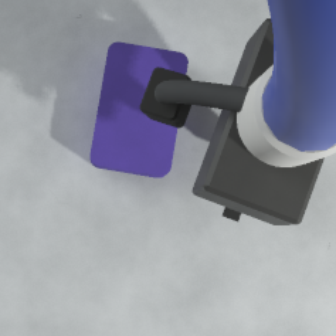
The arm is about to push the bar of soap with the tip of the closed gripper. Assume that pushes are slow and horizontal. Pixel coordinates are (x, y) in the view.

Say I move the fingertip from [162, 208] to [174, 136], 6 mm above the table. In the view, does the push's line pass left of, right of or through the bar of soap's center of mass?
Right of it

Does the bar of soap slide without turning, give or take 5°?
No.
